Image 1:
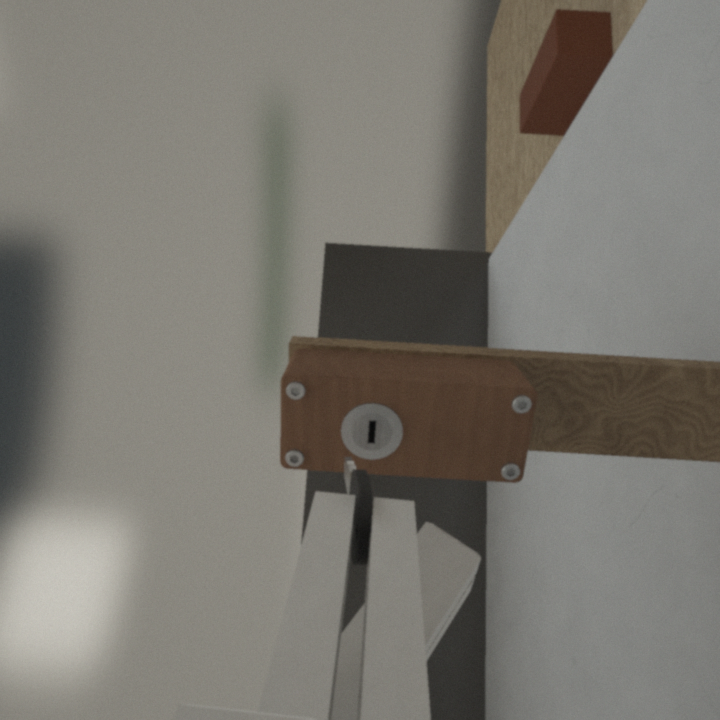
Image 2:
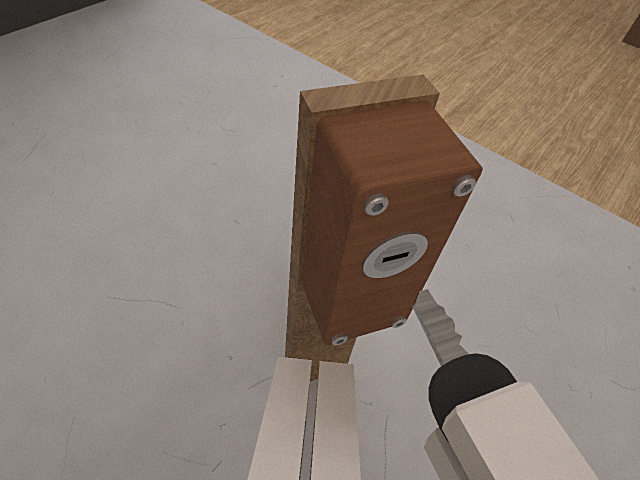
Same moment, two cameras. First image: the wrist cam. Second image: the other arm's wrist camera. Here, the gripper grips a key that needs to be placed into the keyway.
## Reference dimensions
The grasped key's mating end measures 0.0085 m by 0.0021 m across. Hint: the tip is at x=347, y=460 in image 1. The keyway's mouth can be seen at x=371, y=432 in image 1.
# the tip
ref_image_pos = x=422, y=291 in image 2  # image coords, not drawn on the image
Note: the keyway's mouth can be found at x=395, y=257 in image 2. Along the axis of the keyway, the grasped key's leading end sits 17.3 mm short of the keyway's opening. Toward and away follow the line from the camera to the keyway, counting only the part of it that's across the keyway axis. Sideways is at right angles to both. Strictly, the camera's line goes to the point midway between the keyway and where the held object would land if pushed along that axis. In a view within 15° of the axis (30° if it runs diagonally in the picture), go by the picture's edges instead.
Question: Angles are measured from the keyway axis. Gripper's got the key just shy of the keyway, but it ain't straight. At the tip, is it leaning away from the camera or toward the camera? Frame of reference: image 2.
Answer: Toward
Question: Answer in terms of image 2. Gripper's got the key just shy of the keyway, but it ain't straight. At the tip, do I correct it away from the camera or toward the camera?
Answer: Away
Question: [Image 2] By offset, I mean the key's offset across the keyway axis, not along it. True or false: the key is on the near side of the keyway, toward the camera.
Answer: True
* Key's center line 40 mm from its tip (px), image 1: x=363, y=536
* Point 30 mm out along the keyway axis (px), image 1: x=371, y=477
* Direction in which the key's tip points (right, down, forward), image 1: [-0.12, -0.30, 0.95]
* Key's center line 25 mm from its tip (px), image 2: x=467, y=380
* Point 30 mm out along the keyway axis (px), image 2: x=443, y=342
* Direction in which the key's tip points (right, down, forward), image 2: [-0.34, -0.84, 0.43]
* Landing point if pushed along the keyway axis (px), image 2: x=395, y=243
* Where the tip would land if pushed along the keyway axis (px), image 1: x=350, y=435
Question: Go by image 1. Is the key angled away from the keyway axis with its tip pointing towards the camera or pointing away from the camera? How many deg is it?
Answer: Away, 2 degrees
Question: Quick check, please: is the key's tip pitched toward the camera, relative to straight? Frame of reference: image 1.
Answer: No
